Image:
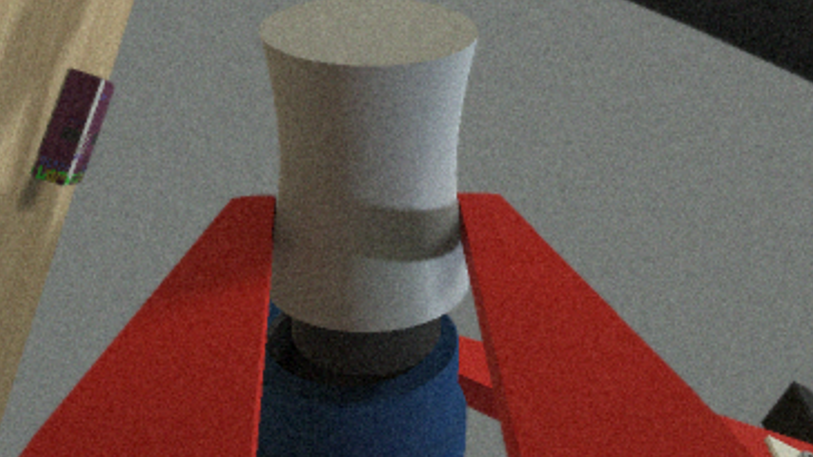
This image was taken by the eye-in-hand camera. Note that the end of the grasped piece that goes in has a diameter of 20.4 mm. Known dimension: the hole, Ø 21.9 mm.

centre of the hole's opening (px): (349, 336)
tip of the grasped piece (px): (366, 334)
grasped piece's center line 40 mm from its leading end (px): (369, 60)
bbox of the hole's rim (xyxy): [270, 294, 426, 383]
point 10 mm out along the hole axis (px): (349, 274)
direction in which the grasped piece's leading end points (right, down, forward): [-0.03, 0.95, 0.31]
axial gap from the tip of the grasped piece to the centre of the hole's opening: 2.8 mm
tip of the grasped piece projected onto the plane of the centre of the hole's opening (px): (366, 352)
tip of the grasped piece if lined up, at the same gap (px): (349, 319)
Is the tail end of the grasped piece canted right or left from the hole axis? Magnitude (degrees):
0 degrees
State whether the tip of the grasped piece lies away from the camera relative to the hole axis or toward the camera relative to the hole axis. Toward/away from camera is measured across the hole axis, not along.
toward
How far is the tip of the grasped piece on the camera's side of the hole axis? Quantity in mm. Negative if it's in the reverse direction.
3.8
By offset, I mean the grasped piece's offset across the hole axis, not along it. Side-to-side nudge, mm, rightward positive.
-2.4 mm
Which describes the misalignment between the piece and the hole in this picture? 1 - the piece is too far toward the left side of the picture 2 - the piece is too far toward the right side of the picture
2
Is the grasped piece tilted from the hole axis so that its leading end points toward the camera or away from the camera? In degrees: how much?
toward, 2 degrees
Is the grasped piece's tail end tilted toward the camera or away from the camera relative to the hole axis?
away
